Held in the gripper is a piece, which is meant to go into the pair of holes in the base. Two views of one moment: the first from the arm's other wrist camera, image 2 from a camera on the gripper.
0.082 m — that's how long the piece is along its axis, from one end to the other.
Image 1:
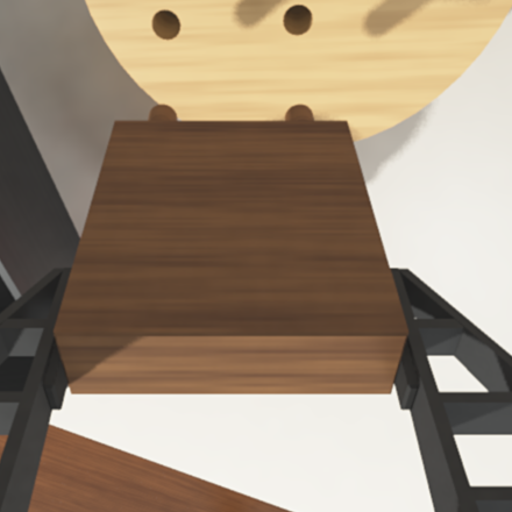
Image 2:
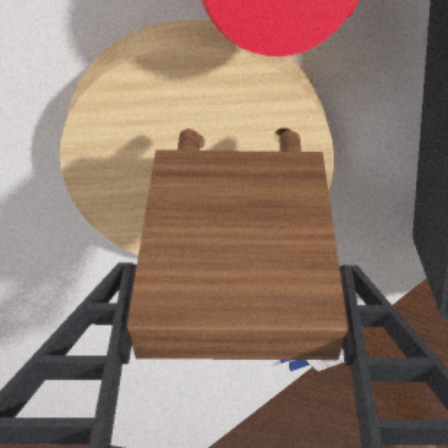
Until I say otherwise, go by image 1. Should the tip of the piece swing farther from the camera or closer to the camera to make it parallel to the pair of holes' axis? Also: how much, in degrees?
closer, 1.7°
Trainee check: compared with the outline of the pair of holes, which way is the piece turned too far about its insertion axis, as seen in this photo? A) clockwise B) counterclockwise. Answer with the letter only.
A
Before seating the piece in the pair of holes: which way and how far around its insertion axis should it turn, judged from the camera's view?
counterclockwise 3.2°
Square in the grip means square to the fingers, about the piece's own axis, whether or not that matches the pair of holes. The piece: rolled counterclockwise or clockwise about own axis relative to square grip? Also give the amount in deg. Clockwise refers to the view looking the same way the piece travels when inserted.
0.0°
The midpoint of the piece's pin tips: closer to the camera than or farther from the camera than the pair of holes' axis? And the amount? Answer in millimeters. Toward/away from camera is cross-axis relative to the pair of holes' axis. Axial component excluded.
farther, 14.7 mm
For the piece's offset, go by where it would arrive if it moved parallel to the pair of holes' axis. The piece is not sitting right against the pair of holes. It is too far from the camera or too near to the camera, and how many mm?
Too far from the camera, by 14.7 mm.
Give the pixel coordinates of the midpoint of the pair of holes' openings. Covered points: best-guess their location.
(231, 22)
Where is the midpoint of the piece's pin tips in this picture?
(231, 116)
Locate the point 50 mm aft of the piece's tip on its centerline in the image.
(231, 238)
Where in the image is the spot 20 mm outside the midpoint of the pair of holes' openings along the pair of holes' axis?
(226, 55)
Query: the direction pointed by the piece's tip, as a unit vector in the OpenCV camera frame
[0.00, -0.69, 0.72]
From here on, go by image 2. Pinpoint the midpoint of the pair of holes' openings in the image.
(239, 139)
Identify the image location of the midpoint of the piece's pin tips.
(239, 137)
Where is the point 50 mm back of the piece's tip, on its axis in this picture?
(238, 247)
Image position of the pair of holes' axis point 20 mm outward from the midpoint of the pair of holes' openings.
(242, 172)
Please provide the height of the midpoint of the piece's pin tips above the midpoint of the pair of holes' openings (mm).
20.4 mm
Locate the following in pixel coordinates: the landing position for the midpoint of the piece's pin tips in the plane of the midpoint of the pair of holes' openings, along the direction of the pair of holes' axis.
(236, 103)
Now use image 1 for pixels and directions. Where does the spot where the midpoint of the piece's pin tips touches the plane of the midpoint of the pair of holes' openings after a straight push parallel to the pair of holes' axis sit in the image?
(235, 80)
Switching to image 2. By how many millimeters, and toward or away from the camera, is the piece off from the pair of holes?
15.0 mm toward the camera.
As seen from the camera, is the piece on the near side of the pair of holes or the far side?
near
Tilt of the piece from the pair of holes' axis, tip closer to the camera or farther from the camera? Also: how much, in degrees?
closer, 1.0°
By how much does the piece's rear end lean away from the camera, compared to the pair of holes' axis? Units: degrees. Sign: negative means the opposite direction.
1.0
